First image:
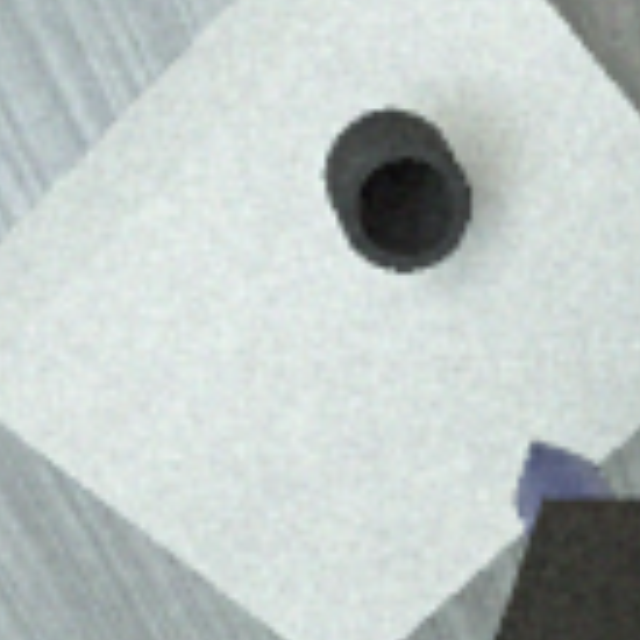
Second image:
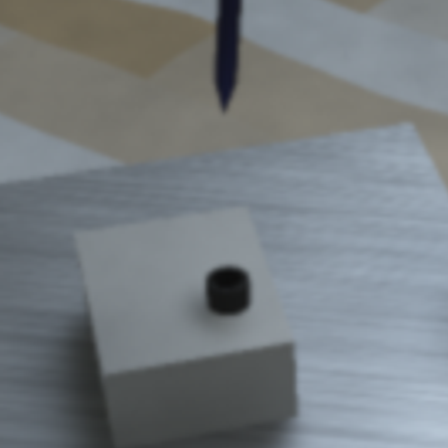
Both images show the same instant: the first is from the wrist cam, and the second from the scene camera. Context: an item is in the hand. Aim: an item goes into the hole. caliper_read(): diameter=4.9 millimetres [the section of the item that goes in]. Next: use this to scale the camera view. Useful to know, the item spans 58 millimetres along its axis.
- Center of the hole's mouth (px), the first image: [406, 208]
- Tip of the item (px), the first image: [535, 445]
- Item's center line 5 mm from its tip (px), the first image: [552, 479]
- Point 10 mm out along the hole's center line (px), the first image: [430, 258]
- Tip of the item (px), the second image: [223, 112]
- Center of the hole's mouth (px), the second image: [227, 278]
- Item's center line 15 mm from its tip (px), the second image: [227, 47]
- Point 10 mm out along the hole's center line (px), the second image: [224, 242]
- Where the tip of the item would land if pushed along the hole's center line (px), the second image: [237, 280]
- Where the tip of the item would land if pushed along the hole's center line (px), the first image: [402, 174]

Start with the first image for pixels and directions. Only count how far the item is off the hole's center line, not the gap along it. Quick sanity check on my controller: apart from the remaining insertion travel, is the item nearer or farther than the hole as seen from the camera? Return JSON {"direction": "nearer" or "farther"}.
{"direction": "nearer"}

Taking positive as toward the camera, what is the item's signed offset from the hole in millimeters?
+2.3 mm
